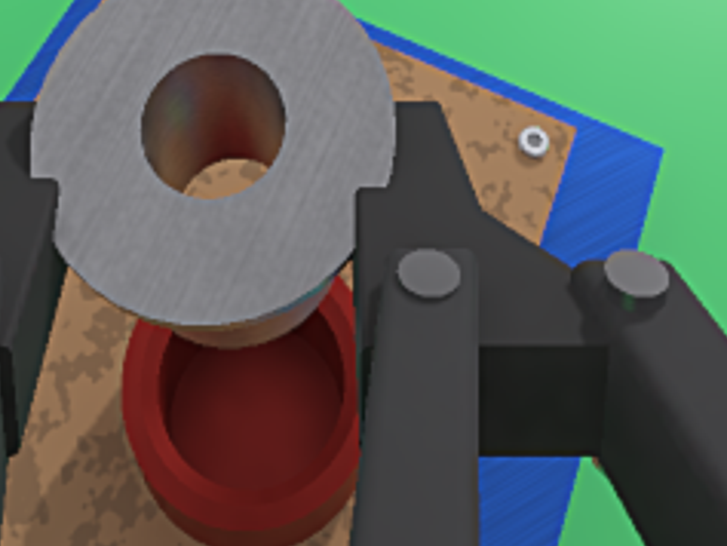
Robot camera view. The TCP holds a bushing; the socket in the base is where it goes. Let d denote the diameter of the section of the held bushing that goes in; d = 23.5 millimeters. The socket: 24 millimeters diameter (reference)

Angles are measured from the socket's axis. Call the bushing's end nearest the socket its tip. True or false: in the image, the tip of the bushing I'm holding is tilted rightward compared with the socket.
True
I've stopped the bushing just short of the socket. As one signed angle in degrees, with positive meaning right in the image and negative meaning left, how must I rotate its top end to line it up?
2.0°
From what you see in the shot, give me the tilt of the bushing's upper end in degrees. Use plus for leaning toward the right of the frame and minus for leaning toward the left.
-2.0°
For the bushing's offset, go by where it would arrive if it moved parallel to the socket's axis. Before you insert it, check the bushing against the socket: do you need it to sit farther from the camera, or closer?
Closer
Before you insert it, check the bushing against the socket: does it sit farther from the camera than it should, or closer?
Farther
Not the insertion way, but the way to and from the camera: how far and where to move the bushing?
2.8 mm closer to the camera
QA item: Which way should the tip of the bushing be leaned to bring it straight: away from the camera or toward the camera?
The tip should be leaned 4.1° toward the camera.
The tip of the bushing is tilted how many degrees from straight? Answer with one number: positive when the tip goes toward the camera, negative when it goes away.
-4.1°
